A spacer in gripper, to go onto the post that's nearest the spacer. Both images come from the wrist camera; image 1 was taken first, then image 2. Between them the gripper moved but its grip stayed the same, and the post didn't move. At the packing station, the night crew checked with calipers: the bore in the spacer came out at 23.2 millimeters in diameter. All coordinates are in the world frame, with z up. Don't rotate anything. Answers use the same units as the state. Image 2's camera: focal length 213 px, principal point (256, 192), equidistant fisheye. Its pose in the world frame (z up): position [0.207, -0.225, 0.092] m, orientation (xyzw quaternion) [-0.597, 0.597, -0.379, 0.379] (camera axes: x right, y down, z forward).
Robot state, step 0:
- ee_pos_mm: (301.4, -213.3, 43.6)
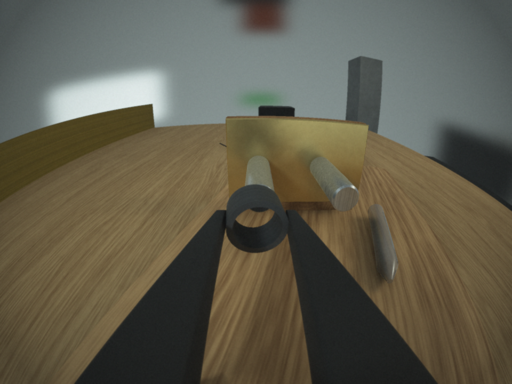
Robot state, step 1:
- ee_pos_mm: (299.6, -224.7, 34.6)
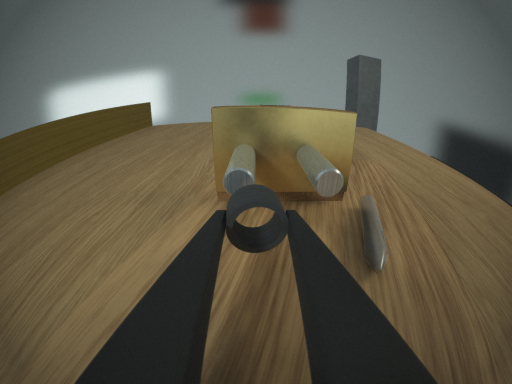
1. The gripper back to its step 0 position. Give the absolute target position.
(301.4, -213.3, 43.6)
